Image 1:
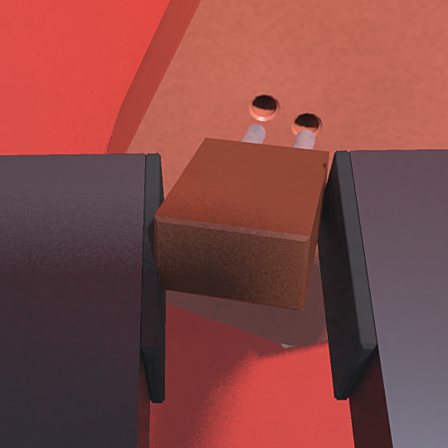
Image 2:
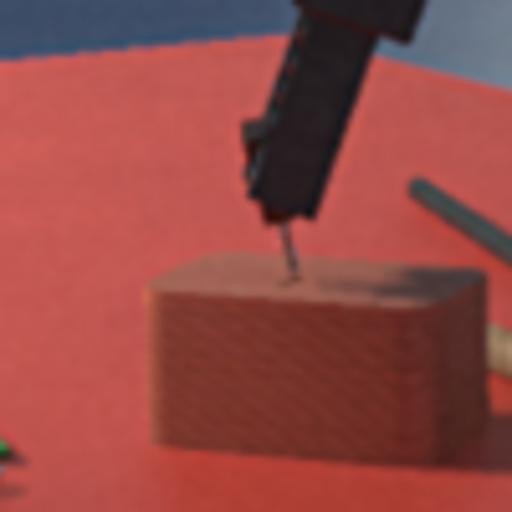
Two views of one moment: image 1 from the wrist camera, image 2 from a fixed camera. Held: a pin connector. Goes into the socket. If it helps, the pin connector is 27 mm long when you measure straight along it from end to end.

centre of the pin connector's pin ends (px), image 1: (280, 135)
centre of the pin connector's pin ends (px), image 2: (292, 265)
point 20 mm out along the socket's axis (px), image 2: (289, 172)

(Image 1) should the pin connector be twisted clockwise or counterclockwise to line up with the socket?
clockwise

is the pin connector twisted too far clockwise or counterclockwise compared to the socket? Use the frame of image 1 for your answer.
counterclockwise
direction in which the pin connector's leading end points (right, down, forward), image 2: [0.24, 0.94, 0.22]

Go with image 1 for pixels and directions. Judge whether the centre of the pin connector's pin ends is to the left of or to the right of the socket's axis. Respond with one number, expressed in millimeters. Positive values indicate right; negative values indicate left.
-0.6

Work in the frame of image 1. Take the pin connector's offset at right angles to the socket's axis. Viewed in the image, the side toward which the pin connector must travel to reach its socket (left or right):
Right
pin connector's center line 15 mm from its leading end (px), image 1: (256, 195)
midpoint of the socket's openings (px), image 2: (291, 282)

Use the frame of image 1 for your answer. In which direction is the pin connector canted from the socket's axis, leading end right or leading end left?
right

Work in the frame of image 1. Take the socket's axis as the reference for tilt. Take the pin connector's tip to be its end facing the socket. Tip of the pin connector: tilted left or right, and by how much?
Right by 9°

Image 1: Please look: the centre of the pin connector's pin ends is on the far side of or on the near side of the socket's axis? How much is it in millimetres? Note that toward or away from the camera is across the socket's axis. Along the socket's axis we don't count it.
0.2 mm to the far side

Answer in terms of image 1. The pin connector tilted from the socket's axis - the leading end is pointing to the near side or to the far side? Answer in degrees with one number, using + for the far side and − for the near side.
14

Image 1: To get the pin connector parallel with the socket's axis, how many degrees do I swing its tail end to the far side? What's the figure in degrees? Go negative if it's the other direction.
14
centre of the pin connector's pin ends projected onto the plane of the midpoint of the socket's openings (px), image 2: (293, 282)
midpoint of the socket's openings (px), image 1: (285, 117)
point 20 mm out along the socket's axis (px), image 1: (293, 242)
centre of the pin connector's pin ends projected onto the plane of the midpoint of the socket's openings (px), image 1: (279, 118)

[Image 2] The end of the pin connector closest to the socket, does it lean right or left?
It leans right.

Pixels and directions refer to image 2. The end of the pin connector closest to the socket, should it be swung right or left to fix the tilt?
It should be swung left.
